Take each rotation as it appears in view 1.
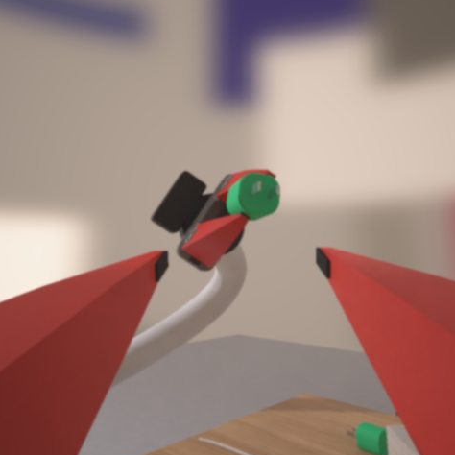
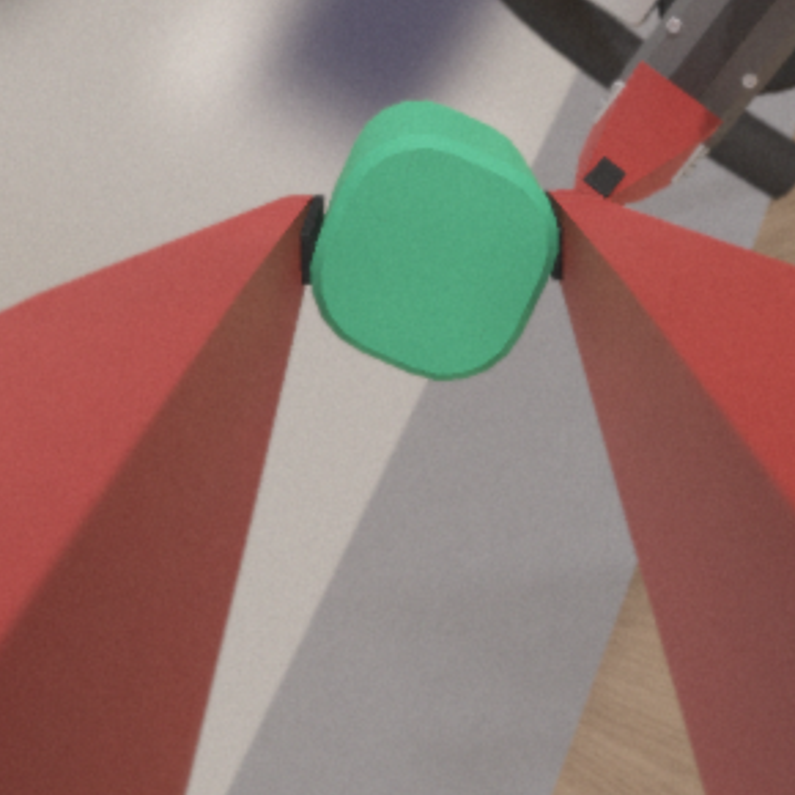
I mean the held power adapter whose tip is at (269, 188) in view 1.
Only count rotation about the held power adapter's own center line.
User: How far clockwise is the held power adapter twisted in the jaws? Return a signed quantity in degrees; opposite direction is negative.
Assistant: -26
